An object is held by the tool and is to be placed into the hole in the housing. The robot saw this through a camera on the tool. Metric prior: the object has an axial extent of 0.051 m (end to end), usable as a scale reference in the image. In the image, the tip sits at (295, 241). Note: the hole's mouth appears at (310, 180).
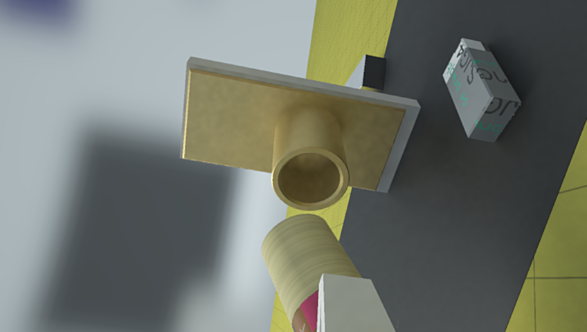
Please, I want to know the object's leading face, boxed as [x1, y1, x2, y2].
[260, 212, 328, 267]
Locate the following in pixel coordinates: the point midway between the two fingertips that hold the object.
(332, 318)
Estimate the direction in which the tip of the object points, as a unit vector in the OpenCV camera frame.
[-0.36, -0.55, 0.76]
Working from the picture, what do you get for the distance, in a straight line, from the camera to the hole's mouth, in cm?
18.9 cm
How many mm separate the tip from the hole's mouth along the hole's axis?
40.8 mm
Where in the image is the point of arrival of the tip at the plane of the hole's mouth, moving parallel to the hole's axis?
(295, 177)
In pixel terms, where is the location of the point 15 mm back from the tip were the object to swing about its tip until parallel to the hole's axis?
(295, 272)
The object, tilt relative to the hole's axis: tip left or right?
left
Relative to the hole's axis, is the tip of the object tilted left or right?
left
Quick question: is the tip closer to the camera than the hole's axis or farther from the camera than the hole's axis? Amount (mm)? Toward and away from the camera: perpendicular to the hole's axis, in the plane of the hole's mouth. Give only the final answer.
closer, 2.0 mm
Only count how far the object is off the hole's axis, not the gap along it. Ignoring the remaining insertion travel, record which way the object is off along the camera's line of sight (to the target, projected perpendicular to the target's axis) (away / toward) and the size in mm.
Toward, 2.0 mm
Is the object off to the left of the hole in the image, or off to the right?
It's off to the left.
